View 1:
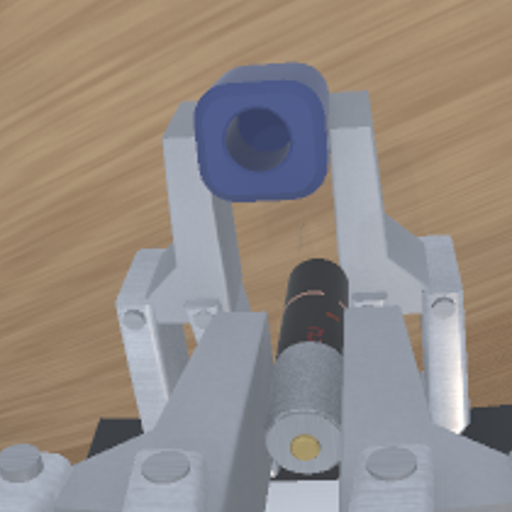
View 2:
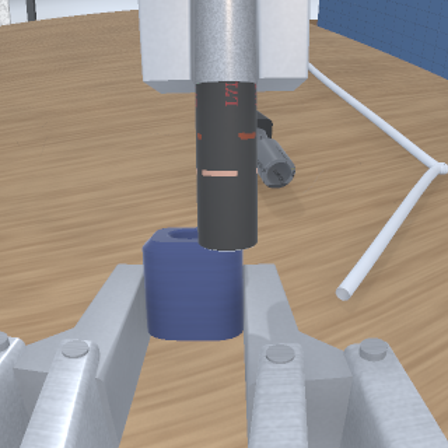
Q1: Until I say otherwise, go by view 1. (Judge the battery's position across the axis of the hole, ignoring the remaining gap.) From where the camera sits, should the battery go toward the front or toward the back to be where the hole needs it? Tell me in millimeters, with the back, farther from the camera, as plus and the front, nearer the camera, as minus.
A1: -21.3 mm

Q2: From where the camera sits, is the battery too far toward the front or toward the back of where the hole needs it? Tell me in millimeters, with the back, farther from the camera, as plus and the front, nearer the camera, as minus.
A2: +21.3 mm

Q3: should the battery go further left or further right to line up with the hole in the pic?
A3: further left

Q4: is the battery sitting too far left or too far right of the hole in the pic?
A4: too far right

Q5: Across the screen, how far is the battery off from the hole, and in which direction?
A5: 16.1 mm to the right

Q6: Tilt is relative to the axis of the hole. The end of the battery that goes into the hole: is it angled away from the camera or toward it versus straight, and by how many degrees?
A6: Toward the camera, 2.0°

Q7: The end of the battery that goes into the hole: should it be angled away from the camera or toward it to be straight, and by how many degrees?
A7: Away from the camera, 2.0°

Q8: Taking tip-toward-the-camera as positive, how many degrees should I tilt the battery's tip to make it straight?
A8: -2.0 degrees
